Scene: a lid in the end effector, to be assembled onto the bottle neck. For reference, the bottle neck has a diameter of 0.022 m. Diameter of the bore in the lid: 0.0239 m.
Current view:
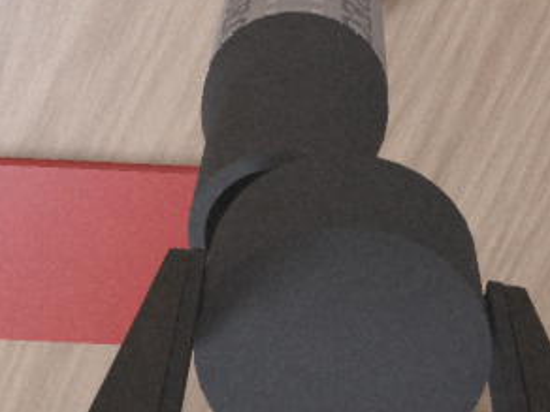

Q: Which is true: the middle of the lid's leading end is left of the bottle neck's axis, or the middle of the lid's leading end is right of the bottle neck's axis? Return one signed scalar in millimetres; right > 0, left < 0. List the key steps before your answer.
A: Leading end at (343, 268), bottle neck at (284, 237)
Gap along the axis ≈ 7.8 mm
Pushed straight on, it lands at (343, 217)
Its miss has a component of 58.0 px right
Scale that way ≈ 8.9 px/mm
Offset = 58.0 / 8.9 = 6.5 mm
Answer: 6.5

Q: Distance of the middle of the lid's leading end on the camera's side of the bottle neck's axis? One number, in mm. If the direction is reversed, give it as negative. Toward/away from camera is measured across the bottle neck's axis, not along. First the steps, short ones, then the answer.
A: Leading end at (343, 268), bottle neck at (284, 237)
Gap along the axis ≈ 7.8 mm
Pushed straight on, it lands at (343, 217)
Its miss has a component of 22.3 px towards the camera
Scale that way ≈ 7.62 px/mm
Offset = 22.3 / 7.62 = 2.9 mm
Answer: 2.9

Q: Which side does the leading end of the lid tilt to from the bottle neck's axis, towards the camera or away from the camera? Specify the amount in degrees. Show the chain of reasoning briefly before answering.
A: If it were straight, the lid would be seen about 41° from end-on
It's seen about 41° from end-on
Its tail end leans 41 - 41 = 0°
Answer: 0°
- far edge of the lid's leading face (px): (337, 377)
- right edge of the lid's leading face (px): (476, 273)
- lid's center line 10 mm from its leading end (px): (342, 345)
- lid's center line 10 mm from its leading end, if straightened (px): (342, 345)
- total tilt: 0°
